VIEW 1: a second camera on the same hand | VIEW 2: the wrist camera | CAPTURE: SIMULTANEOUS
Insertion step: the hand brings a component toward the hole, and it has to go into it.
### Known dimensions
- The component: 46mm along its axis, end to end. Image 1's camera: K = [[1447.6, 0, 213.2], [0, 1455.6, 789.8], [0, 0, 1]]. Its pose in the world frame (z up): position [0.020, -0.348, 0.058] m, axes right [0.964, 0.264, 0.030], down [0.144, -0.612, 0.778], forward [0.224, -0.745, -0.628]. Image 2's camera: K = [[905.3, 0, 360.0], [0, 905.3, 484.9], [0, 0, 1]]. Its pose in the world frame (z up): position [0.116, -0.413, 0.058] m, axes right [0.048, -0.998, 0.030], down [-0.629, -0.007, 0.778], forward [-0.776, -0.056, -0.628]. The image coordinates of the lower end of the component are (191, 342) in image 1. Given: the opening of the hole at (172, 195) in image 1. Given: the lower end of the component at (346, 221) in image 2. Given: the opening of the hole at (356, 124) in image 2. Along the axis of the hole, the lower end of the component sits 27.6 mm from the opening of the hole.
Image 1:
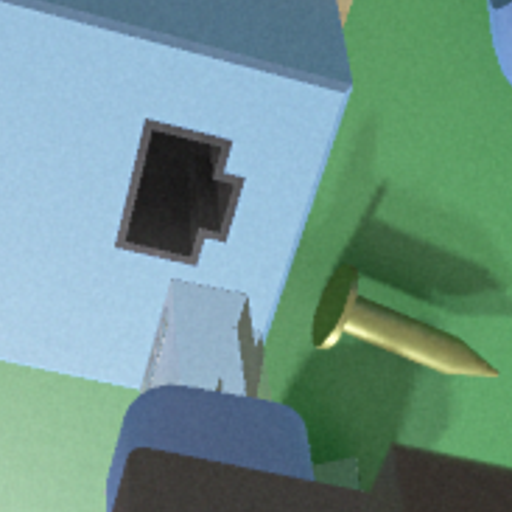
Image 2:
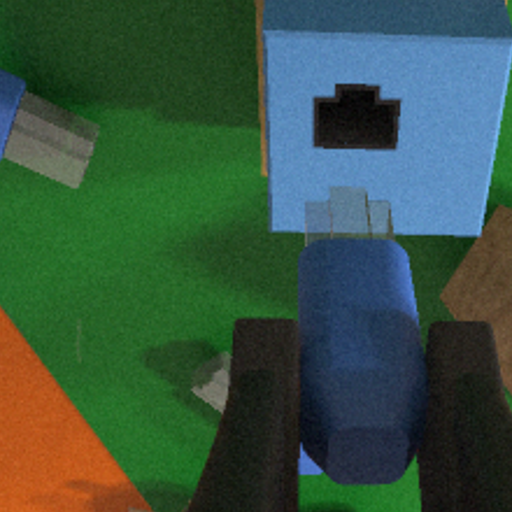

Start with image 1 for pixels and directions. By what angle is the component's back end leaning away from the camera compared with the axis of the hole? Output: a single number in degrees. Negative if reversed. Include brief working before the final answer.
If it were straight, the component would be seen about 34° from end-on
It's seen about 36° from end-on
Its back end leans 36 - 34 = 2° farther from the camera, so its tip points closer to the camera
So: +2
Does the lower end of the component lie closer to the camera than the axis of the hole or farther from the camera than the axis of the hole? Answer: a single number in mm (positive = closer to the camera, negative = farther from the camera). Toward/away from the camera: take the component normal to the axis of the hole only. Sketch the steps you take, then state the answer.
Image 1: tip at (191, 342), hole at (172, 195)
Image 2: tip at (346, 221), hole at (356, 124)
Let g be the gap along the axis, d the offset away from image 1's camera, and s the offset to the right in image 1
s ≈ 1.4 mm
In image 1 it looks 11.7 mm out along the axis: 0.48 g + 0.88 d - 0.01 s = 11.7
In image 2 it looks 12.6 mm out along the axis: 0.49 g - 0.16 d - 0.86 s = 12.6
Solving: g = 27.6 mm, d = -1.7 mm
So: +1.7
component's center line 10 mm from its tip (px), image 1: (199, 417)
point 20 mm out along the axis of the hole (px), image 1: (174, 311)
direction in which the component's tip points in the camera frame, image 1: [-0.08, -0.80, 0.59]
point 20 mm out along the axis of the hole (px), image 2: (359, 196)
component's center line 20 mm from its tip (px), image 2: (354, 309)
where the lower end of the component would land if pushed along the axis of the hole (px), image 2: (342, 118)
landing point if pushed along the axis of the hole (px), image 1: (185, 177)
